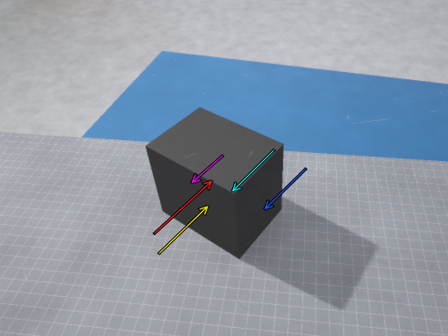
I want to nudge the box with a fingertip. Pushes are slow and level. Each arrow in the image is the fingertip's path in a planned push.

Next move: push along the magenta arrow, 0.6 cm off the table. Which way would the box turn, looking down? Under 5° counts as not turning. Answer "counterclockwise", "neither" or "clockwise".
counterclockwise
